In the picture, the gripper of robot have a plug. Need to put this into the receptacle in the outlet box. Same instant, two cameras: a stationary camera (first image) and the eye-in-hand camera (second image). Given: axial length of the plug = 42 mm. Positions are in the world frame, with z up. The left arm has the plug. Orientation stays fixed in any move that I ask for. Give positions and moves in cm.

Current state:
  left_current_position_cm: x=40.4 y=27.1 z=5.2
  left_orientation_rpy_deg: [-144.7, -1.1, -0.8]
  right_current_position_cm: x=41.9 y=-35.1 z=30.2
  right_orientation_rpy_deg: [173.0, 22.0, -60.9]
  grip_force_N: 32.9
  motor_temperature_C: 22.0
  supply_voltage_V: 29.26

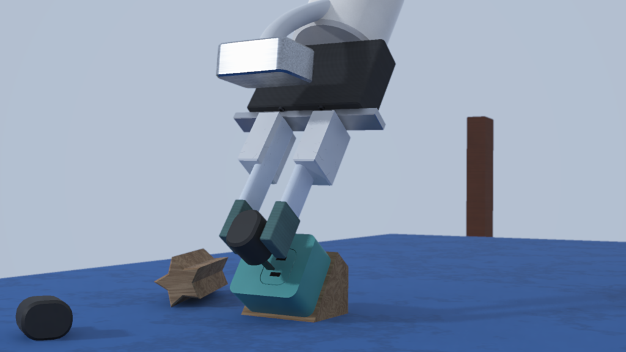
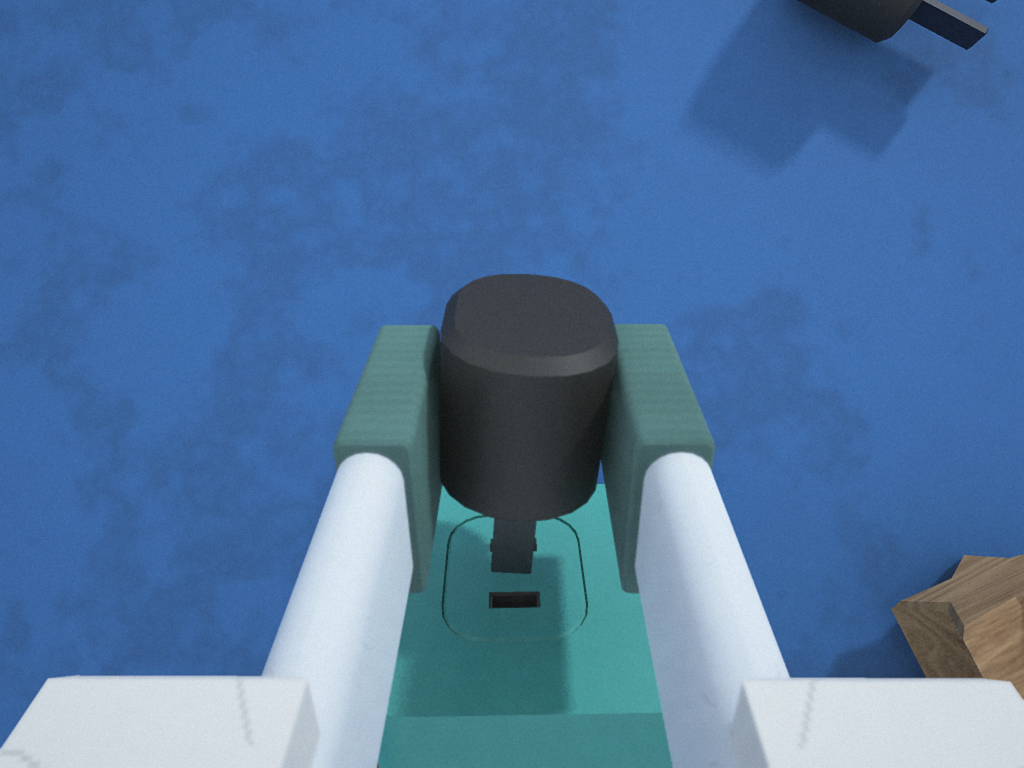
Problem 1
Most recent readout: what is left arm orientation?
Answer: [-144.7, -1.1, -0.8]
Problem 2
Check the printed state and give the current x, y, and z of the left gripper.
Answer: x=40.4 y=27.1 z=5.2
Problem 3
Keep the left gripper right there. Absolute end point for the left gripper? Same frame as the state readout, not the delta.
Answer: x=40.4 y=27.1 z=5.2
